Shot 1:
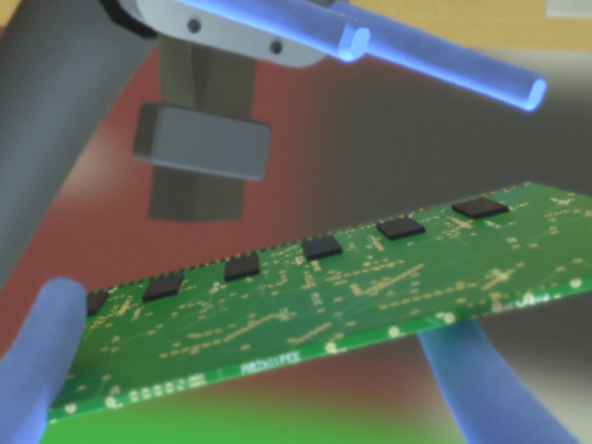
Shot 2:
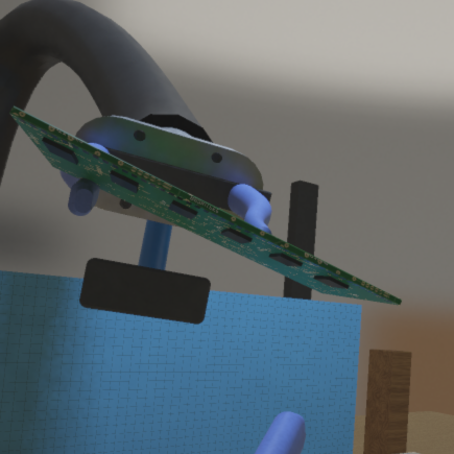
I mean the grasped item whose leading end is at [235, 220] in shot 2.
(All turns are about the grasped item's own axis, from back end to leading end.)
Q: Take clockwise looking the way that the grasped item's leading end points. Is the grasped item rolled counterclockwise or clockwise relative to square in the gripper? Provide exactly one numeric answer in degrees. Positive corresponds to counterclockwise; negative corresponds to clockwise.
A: 13

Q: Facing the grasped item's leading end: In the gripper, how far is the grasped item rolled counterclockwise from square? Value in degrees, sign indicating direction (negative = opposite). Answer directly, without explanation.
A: -13

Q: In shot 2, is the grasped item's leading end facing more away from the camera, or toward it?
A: toward

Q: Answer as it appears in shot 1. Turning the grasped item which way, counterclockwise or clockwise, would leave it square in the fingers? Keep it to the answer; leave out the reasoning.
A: clockwise
